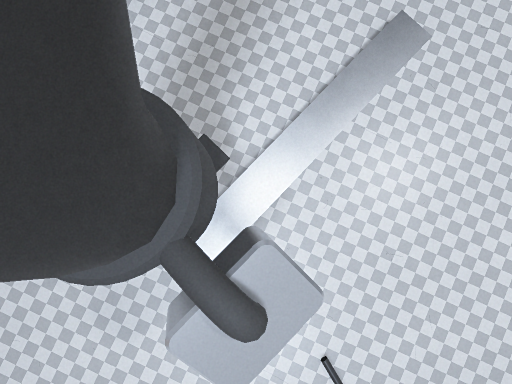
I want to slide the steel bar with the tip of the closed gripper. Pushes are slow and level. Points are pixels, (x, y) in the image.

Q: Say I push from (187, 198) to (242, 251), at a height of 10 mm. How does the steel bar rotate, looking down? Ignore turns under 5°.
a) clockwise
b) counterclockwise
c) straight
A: b
